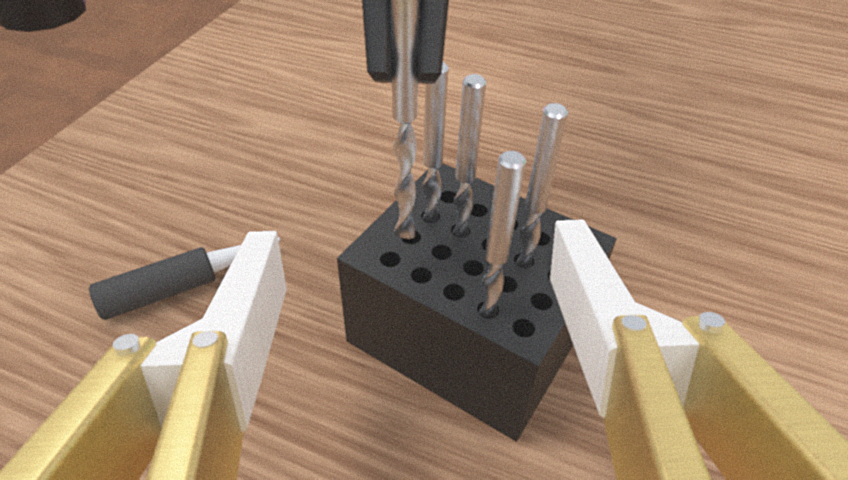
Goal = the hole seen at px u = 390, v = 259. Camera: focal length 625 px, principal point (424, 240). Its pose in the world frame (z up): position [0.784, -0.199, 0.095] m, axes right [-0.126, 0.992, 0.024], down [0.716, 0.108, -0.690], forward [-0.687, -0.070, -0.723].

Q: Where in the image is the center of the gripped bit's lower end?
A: (404, 234)
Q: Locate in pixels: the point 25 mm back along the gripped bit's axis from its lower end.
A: (404, 171)
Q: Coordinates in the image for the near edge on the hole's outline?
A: (390, 267)
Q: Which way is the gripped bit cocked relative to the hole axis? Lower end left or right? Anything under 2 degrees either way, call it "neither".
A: neither
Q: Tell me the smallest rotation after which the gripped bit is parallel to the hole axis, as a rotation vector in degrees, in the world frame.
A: [0, 0, 0]
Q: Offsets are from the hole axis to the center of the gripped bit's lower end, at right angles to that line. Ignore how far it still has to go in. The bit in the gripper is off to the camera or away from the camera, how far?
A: To the camera, 2.6 mm.
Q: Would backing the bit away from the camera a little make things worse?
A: No
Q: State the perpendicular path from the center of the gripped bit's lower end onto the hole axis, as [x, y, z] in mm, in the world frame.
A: [-1.9, -4.9, 0.0]
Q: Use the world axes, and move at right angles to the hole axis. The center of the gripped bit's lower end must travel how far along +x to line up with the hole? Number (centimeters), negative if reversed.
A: -0.19
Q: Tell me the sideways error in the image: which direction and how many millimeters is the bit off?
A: Right, 4.6 mm
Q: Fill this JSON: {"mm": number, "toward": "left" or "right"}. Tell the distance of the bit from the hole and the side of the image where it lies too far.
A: {"mm": 4.6, "toward": "right"}
